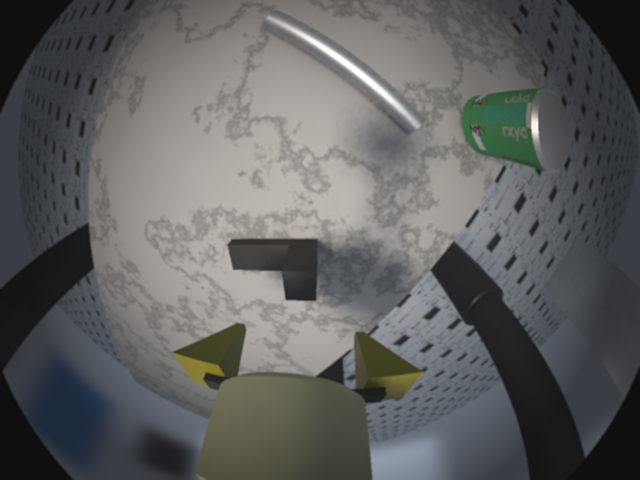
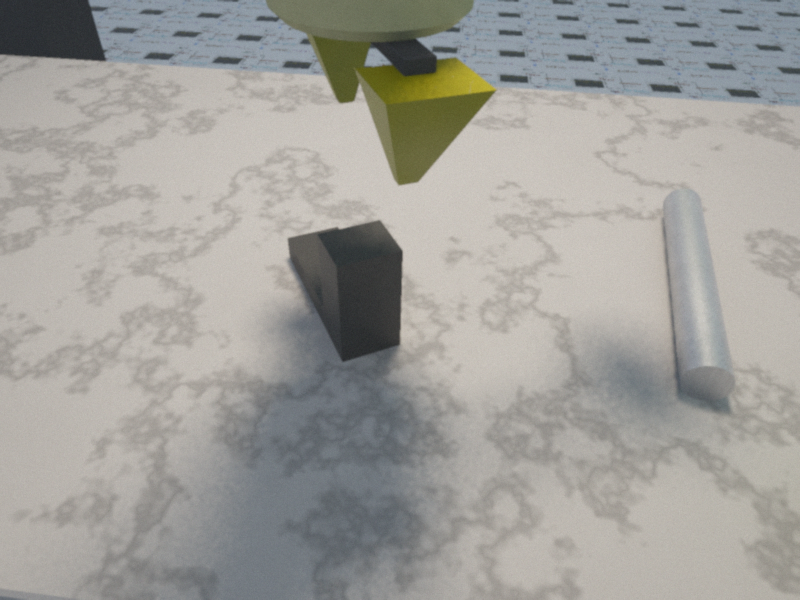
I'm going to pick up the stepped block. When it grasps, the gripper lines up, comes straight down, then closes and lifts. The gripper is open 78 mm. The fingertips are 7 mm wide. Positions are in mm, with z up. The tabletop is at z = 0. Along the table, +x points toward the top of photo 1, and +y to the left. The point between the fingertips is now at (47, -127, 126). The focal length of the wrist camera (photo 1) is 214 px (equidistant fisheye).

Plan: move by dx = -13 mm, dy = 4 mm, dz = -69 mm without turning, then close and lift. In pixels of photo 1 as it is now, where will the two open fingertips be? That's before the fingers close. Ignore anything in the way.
(264, 283) and (341, 288)

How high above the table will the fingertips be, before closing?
57 mm

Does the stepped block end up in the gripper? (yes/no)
yes

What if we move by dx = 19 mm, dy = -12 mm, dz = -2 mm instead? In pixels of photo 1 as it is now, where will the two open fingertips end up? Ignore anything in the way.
(256, 308) and (374, 313)

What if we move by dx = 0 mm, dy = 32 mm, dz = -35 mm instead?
(222, 293) and (310, 301)
